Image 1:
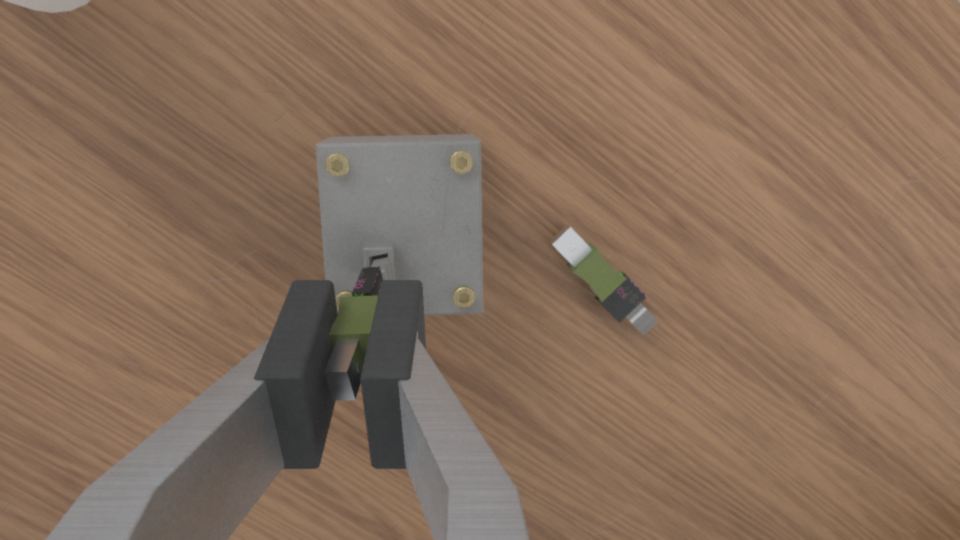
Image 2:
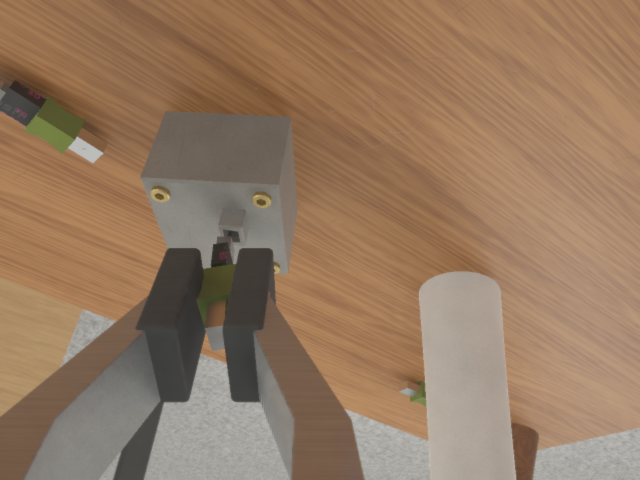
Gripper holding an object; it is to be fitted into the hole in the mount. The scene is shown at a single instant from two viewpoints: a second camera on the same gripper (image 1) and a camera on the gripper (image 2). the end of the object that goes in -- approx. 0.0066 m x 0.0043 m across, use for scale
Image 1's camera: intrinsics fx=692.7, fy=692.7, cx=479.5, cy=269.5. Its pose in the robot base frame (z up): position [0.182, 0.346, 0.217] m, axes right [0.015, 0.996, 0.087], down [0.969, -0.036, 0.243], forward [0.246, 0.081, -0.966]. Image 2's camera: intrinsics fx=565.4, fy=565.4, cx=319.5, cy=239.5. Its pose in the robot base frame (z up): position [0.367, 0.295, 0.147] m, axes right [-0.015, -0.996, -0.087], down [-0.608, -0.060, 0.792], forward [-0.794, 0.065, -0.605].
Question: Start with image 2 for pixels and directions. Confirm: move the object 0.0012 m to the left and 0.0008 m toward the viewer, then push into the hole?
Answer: Not yet. That move goes the wrong way. Tilt the object's back end 5° to the left and 22° away from the viewer, pivoting on its leading end. Turn it 6° clockwise, as seen from its back end. Move the object 0.0012 m to the right and 0.0008 m toward the viewer. Then push it straight in.

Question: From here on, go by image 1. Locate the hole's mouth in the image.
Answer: (379,266)

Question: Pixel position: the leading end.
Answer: (383,267)

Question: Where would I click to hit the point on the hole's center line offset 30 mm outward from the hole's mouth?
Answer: (371,299)

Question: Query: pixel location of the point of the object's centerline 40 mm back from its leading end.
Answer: (344,373)

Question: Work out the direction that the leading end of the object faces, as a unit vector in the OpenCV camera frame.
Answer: [0.09, -0.56, 0.83]

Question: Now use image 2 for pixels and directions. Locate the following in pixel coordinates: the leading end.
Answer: (226,243)

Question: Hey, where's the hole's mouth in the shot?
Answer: (231,236)

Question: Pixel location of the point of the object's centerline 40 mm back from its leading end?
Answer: (218,328)

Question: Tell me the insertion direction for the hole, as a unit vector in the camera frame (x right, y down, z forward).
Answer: [0.09, -0.79, 0.60]

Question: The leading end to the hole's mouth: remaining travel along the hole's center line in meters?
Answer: 0.0027 m

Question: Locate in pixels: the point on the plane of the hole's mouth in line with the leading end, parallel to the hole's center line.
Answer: (227,237)

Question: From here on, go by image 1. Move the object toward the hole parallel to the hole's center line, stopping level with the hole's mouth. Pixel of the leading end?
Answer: (384,265)

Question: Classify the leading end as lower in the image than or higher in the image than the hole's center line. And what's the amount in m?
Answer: higher, 0.0004 m
